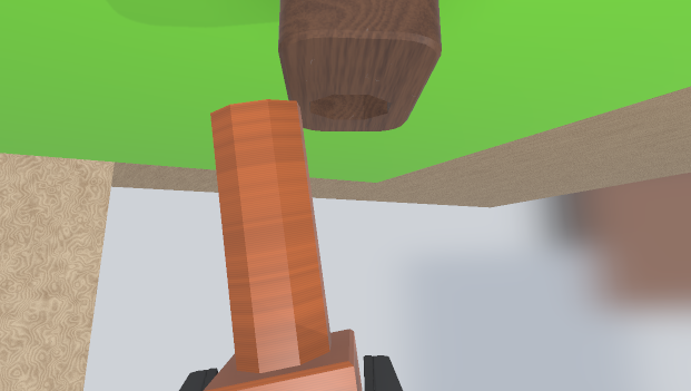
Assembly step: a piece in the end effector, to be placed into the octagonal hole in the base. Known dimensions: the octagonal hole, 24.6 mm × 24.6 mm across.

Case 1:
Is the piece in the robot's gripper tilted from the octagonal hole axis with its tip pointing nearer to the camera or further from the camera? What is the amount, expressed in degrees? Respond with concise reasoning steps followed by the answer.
If it were straight, the piece would be seen about 72° from end-on
It's seen about 77° from end-on
Its rear end leans 77 - 72 = 5° further from the camera, so its tip points nearer to the camera
Answer: 5° nearer

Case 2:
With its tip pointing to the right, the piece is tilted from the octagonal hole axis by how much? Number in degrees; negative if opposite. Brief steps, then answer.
Tip at (257, 110)
50 mm back along its center line: (280, 309)
If it were straight, that would be at (246, 316)
The difference has a component of 32.7 px to the right
At about 4.36 px/mm, that's 32.7 / 4.36 = 7.5 mm
Its rear end leans asin(7.5 / 50) = 9° that way, so its tip points to the left
Answer: -9

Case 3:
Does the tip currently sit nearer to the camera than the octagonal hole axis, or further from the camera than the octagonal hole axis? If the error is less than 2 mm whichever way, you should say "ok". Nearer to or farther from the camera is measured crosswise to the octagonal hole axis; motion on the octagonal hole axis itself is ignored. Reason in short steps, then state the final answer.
Tip at (257, 110), octagonal hole at (350, 108)
Gap along the axis ≈ 7.6 mm
Pushed straight in, it lands at (258, 83)
Its miss has a component of 22.3 px nearer to the camera
Scale that way ≈ 1.16 px/mm
Offset = 22.3 / 1.16 = 19.2 mm
Answer: nearer

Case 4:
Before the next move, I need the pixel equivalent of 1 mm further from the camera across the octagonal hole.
1.0

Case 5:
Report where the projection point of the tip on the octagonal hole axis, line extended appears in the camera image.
(350, 131)
